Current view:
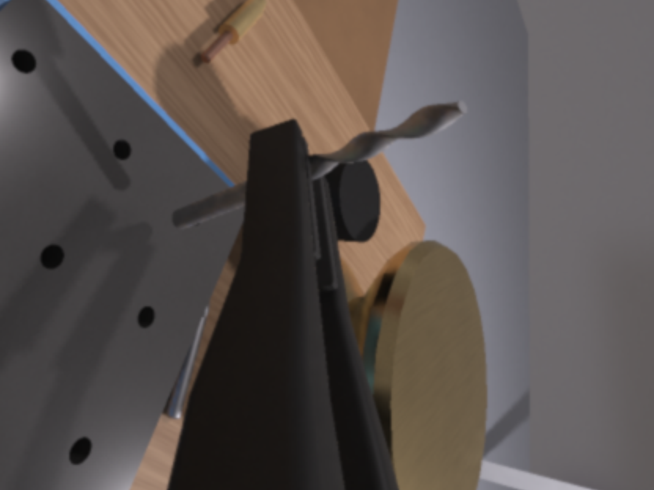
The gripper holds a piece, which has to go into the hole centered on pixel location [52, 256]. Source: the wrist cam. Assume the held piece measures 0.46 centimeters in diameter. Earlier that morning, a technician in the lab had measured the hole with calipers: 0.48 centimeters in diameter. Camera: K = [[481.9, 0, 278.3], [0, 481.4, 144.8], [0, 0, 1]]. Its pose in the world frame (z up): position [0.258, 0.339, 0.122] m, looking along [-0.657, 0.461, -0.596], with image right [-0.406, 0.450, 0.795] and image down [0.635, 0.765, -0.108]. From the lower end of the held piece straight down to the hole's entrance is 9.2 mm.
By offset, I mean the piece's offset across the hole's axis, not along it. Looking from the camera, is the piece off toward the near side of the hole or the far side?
Far side
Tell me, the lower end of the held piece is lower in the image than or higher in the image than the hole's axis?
Higher
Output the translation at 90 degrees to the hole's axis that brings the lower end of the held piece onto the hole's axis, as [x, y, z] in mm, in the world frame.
[21.5, -12.6, 0.0]
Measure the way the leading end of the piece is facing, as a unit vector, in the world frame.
[0.16, 0.18, -0.97]
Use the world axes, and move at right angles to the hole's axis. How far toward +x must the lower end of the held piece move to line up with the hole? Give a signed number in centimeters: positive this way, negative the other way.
+2.15
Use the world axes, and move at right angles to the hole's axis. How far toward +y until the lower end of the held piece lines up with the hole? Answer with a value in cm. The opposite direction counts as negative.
-1.26
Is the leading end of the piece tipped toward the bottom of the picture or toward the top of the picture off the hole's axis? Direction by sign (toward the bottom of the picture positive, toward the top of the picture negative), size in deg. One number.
+14
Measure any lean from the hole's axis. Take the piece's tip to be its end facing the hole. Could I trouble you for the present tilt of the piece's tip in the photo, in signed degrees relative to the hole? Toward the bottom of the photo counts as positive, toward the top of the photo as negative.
+14°
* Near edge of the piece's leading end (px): (172, 219)
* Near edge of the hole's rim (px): (40, 256)
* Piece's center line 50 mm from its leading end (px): (369, 144)
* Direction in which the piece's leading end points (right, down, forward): [-0.76, 0.34, 0.55]
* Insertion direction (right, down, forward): [-0.80, 0.11, 0.60]
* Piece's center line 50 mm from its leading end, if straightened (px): (383, 215)
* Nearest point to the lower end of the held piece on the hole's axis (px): (78, 258)
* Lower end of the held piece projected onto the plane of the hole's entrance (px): (152, 220)
